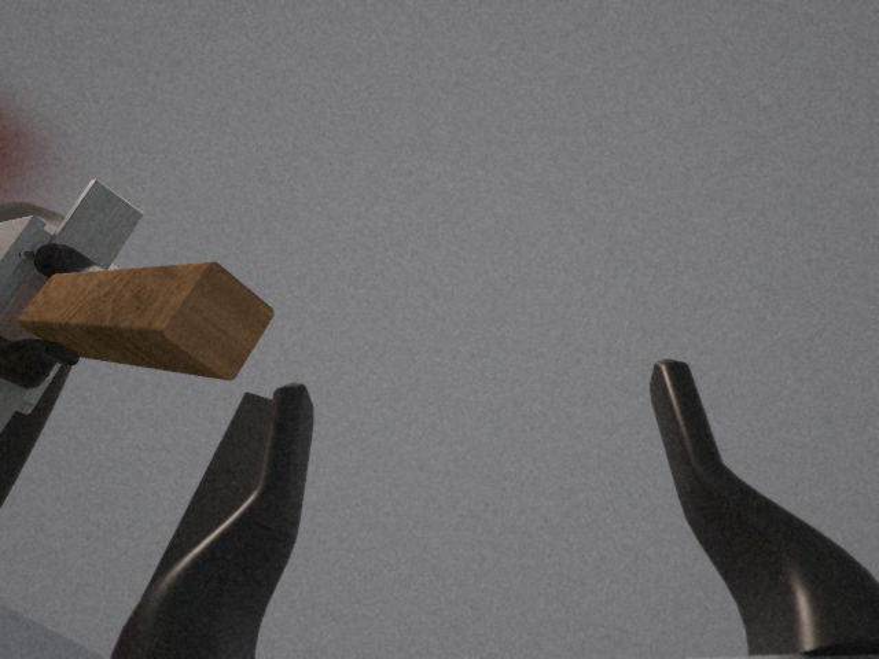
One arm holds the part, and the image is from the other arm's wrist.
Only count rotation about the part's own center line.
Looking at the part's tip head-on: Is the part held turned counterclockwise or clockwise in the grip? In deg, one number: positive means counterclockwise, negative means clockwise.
-3.9
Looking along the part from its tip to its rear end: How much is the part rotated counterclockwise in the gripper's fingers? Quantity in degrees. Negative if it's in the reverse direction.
-3.9
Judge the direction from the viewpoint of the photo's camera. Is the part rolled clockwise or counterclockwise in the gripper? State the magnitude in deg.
3.9 degrees clockwise
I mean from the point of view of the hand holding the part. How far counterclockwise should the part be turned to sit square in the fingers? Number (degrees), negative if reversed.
-3.9
